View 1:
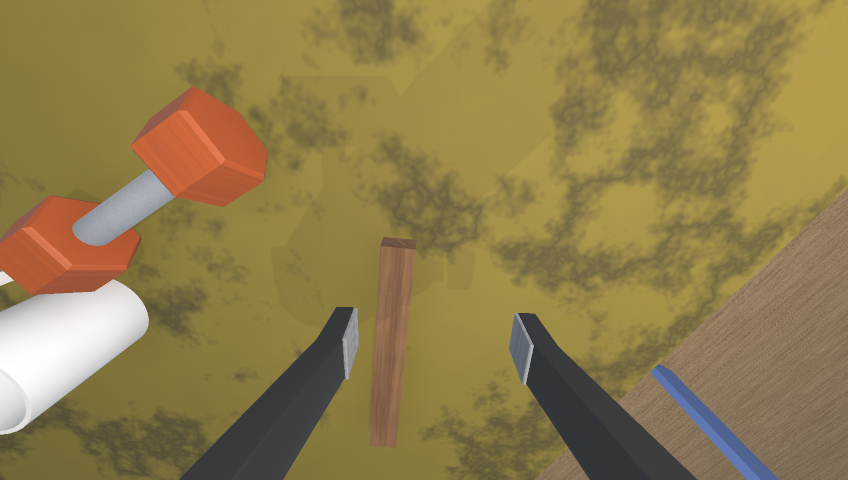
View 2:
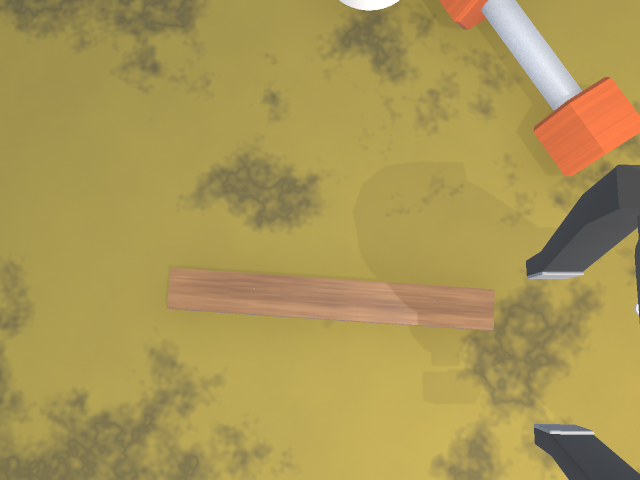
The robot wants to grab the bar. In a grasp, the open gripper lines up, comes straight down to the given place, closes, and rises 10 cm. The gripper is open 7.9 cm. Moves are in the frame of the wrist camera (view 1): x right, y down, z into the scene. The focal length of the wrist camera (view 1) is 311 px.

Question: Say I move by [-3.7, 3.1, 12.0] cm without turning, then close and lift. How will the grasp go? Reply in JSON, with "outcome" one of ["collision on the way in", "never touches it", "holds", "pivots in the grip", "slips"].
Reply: {"outcome": "never touches it"}

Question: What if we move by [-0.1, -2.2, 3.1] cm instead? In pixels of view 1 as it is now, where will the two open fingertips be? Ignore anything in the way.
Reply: [367, 276] and [495, 281]

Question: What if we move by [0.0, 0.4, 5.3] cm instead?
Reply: [374, 309] and [489, 313]

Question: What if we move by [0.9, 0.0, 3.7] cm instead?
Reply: [385, 309] and [509, 313]

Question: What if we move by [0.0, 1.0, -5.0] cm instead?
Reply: [328, 394] and [550, 400]

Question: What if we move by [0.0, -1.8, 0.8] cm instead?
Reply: [361, 288] and [507, 293]

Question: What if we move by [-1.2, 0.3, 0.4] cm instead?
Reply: [337, 328] and [486, 333]

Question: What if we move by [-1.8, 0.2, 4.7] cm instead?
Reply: [345, 309] and [464, 313]

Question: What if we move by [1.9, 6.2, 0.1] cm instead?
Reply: [394, 446] and [546, 450]
